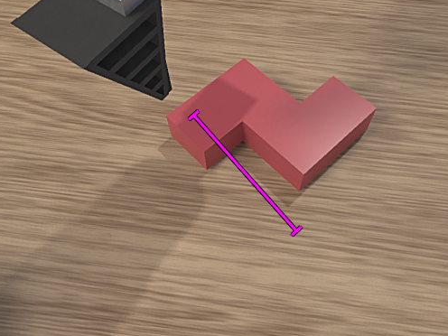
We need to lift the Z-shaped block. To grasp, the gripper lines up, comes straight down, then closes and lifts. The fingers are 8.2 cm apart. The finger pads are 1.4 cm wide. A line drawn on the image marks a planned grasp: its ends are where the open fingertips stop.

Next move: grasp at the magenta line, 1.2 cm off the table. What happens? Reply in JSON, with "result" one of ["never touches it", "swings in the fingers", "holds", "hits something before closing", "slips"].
{"result": "hits something before closing"}
